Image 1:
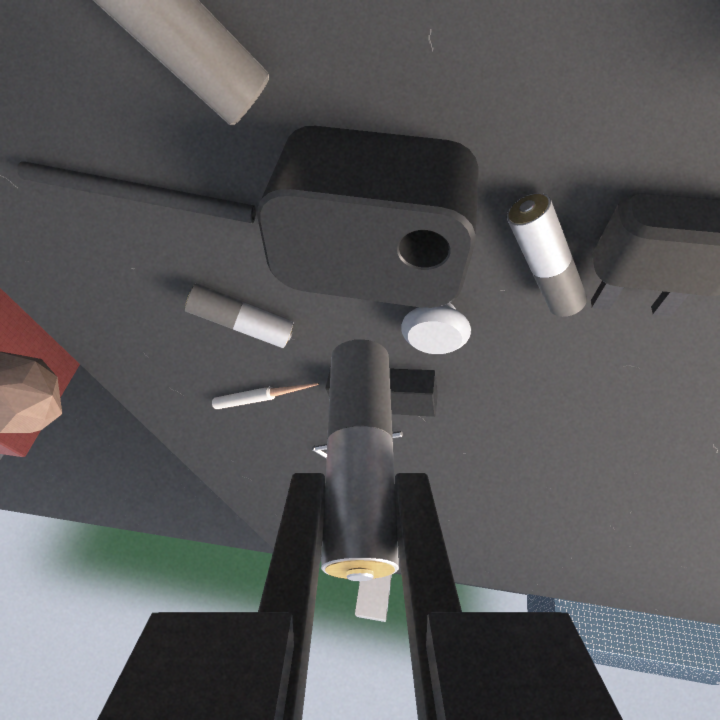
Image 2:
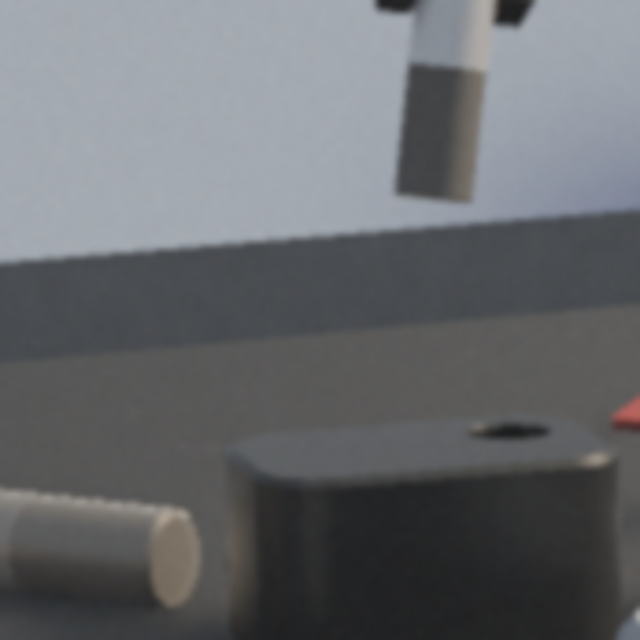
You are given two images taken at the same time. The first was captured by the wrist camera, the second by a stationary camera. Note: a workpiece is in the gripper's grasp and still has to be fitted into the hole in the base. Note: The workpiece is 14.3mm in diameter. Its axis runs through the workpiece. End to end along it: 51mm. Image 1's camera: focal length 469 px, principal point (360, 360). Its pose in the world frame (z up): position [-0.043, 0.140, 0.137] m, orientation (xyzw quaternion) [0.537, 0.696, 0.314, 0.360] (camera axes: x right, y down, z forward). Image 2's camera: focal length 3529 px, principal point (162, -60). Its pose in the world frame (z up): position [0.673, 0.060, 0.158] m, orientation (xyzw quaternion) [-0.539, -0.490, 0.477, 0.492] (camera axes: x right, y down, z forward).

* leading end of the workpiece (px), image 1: (360, 356)
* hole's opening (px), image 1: (423, 250)
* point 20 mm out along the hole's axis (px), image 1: (416, 301)
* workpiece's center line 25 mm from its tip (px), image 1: (360, 447)
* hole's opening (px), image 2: (508, 431)
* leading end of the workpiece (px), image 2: (432, 200)
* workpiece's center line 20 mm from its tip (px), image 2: (444, 88)
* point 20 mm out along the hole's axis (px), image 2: (505, 320)
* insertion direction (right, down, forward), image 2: [0.03, 1.00, 0.06]
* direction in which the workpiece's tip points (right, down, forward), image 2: [-0.11, 0.99, -0.05]
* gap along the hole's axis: 42.1 mm
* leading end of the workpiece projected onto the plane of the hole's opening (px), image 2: (439, 434)
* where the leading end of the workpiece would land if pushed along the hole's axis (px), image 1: (383, 241)
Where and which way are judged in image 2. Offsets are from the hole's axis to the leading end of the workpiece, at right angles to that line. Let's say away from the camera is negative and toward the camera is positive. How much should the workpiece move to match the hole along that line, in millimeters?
-1.9 mm
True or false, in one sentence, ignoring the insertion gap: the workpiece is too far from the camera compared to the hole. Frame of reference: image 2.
False, it is not too far from the camera.
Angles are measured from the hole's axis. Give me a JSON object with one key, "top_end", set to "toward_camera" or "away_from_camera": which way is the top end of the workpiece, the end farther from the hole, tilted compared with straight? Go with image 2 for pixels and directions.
{"top_end": "away_from_camera"}
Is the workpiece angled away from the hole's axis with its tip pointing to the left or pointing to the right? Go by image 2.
left
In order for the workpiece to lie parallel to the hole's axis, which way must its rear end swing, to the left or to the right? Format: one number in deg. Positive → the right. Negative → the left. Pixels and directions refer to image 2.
-8
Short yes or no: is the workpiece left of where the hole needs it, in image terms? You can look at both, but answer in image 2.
Yes
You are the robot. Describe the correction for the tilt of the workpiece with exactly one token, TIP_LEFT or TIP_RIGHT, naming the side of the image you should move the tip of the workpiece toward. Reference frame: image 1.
TIP_RIGHT
